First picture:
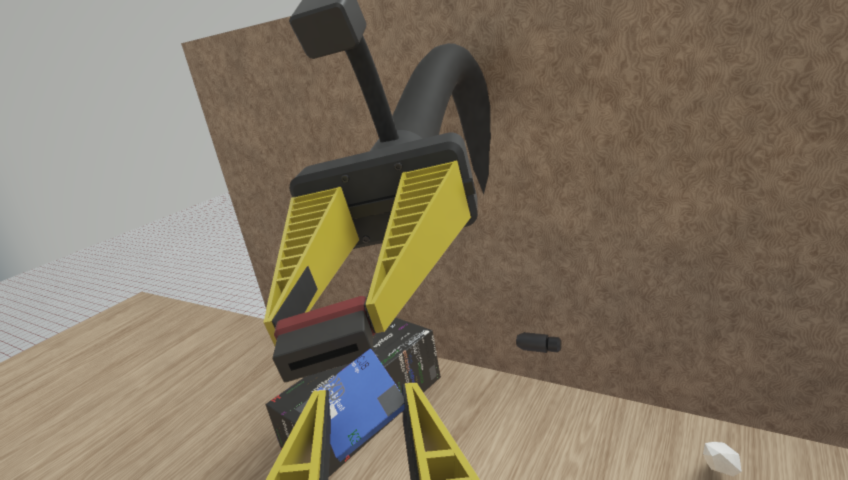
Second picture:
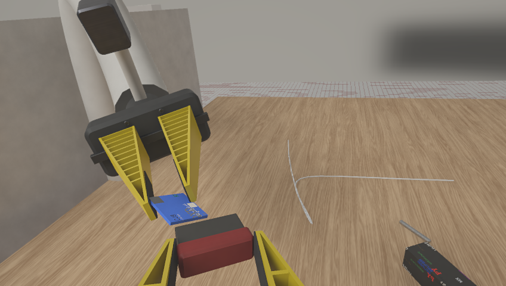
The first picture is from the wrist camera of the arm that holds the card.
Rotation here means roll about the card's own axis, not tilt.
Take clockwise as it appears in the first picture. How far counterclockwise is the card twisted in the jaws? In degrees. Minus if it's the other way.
30
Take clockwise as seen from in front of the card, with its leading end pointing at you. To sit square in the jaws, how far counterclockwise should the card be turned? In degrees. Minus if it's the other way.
30
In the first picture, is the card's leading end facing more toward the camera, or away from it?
away
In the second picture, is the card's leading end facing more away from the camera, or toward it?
toward
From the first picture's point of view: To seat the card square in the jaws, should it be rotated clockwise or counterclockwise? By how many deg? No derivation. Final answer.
30 degrees clockwise
